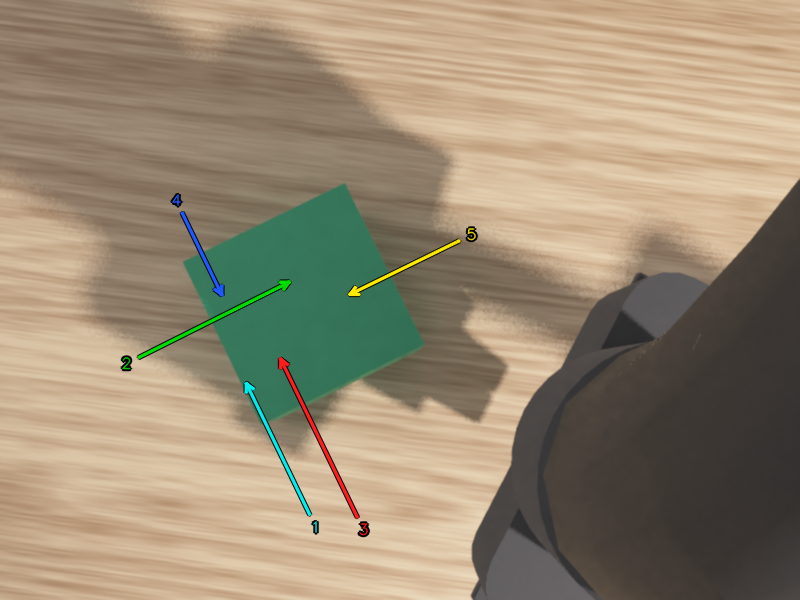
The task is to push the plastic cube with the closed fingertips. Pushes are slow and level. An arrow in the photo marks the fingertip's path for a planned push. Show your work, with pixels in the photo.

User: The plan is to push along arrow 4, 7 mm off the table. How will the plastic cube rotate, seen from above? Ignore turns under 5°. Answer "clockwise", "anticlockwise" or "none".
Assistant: Center of mass: [309, 308]
Path: [182, 213] to [221, 294]
Looking along the push, its line passes 24 mm right of the center of mass.
Pushing on the right turns it counterclockwise.
Answer: anticlockwise
